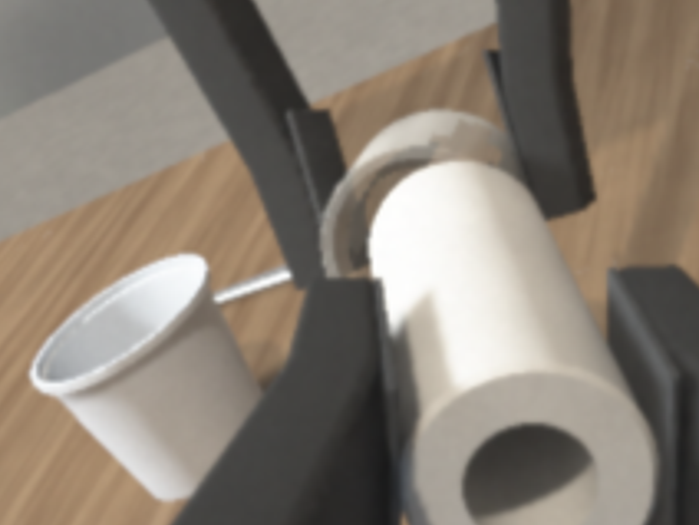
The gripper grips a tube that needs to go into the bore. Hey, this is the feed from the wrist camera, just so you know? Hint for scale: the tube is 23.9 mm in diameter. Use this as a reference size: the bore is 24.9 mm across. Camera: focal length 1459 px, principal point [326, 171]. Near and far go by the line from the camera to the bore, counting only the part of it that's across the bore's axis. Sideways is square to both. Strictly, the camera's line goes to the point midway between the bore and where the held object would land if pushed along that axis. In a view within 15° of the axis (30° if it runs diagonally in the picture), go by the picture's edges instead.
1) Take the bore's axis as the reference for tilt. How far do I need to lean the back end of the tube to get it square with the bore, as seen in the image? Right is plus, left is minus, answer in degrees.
-12°
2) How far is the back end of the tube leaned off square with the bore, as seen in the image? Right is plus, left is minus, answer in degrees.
12°
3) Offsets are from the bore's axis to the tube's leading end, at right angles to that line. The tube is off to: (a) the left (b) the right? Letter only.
b
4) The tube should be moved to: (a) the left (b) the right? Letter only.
a
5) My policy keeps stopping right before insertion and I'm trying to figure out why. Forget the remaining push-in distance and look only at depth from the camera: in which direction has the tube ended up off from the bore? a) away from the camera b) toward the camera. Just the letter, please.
b
